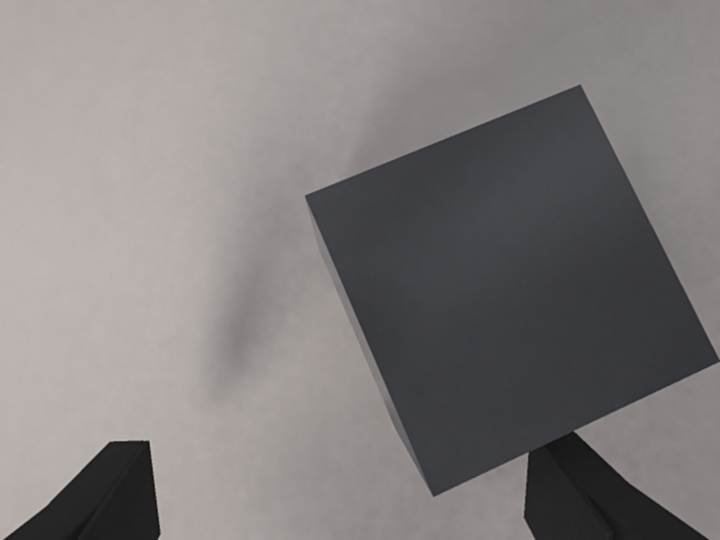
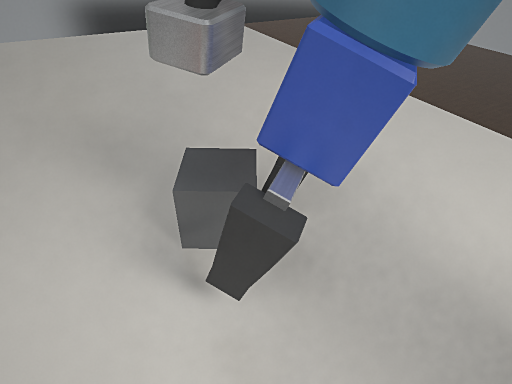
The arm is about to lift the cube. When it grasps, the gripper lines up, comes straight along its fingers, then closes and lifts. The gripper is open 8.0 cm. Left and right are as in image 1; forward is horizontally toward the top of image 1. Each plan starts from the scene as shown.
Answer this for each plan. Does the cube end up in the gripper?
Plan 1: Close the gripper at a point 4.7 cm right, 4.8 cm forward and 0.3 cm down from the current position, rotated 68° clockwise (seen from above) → Yes
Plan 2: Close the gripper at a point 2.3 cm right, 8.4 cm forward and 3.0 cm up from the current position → No
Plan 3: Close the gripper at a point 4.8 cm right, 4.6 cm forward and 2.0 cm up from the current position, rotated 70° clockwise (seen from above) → Yes
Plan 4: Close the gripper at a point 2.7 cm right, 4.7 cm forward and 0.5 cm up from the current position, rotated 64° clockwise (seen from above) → Yes
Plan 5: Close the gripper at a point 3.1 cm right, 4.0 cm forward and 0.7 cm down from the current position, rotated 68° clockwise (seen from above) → Yes
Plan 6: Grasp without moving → No
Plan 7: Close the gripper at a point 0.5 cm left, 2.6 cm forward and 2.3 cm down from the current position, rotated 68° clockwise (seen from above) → No
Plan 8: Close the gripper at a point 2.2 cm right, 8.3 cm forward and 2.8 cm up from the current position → No
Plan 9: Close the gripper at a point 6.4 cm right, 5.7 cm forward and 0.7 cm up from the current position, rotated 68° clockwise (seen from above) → Yes
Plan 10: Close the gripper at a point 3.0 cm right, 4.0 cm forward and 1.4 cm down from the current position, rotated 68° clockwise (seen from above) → Yes
